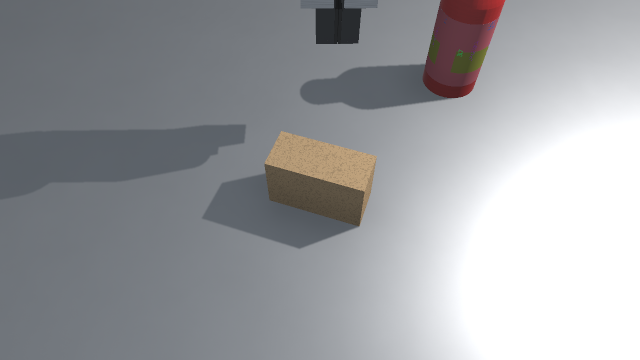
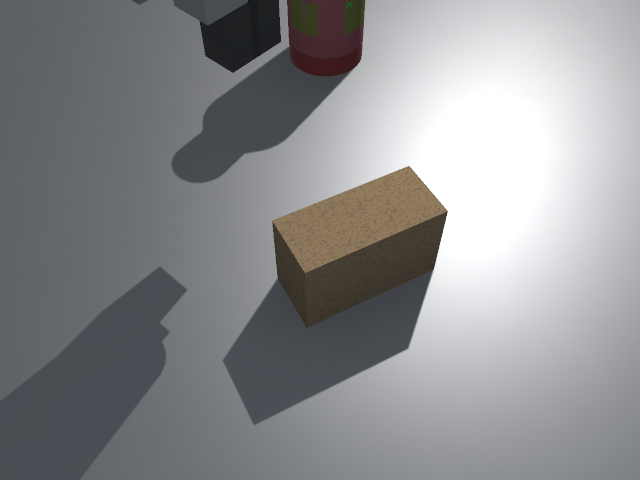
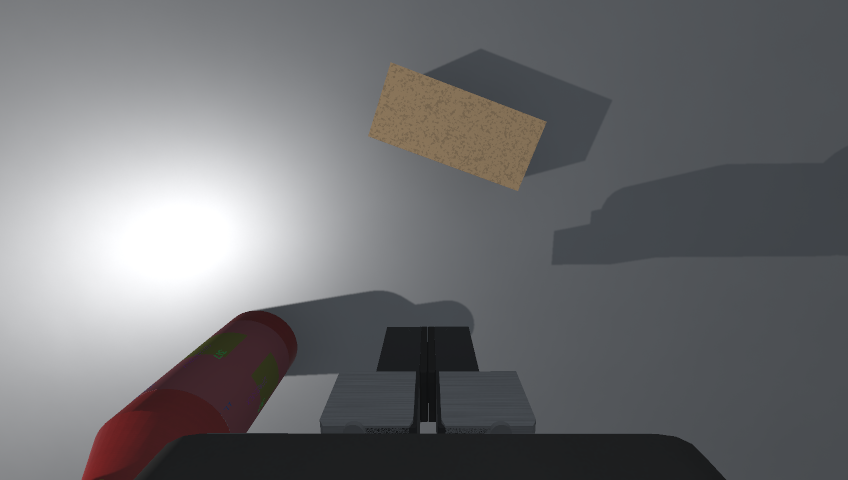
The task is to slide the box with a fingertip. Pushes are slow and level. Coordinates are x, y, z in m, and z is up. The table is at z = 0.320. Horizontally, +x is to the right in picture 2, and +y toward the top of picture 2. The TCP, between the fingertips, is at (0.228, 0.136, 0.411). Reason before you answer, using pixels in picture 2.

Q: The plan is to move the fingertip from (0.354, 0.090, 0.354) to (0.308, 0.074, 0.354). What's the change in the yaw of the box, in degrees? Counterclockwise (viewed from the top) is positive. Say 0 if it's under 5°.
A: Center of mass: (358, 246)
Path: (494, 199) to (406, 222)
The line of the push goes through the center of mass.
That leaves almost no lever to turn it.
Answer: 0
